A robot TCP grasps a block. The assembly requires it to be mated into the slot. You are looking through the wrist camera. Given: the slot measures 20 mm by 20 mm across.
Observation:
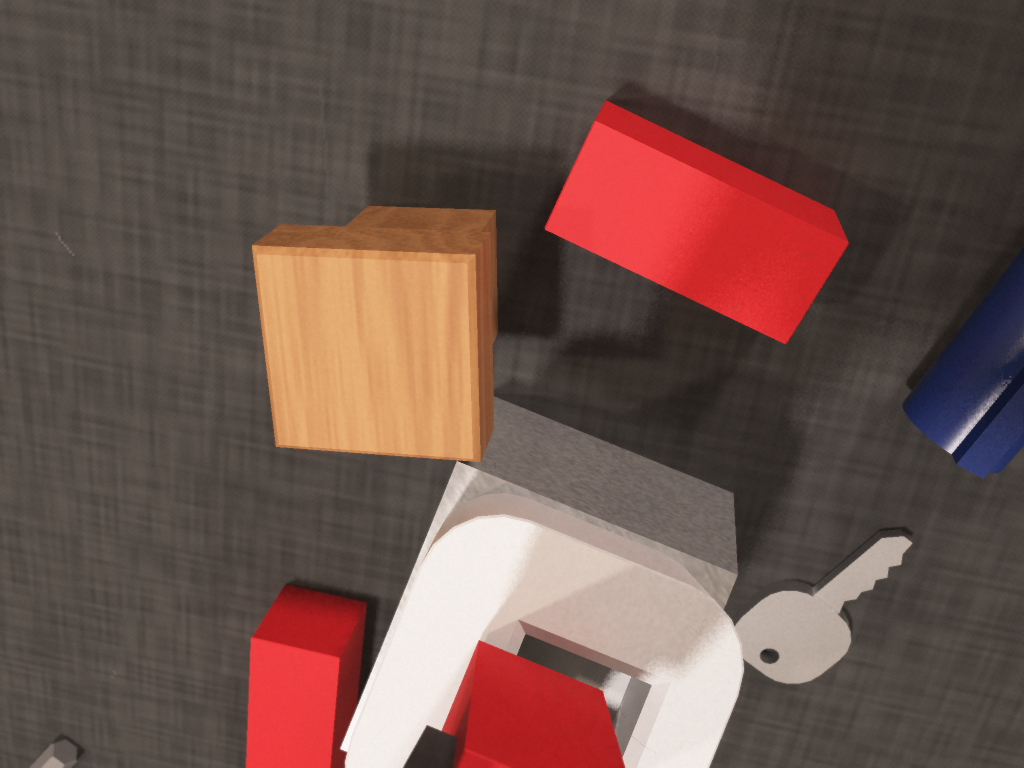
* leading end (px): (515, 726)
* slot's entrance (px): (563, 727)
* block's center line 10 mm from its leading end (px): (515, 751)
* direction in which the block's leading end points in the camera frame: [0.00, 0.00, 1.00]
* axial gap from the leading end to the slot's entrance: 1.1 mm
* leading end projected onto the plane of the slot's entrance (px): (515, 724)
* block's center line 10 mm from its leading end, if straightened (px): (515, 751)
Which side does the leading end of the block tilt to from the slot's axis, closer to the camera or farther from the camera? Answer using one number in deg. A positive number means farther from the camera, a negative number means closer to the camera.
0.0
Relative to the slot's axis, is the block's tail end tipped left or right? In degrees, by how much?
0.0°
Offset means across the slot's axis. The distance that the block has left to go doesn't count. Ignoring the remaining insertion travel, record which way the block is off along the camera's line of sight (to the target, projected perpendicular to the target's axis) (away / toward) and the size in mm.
Toward, 1.0 mm
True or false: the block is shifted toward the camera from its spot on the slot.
True
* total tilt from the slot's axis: 0.0°
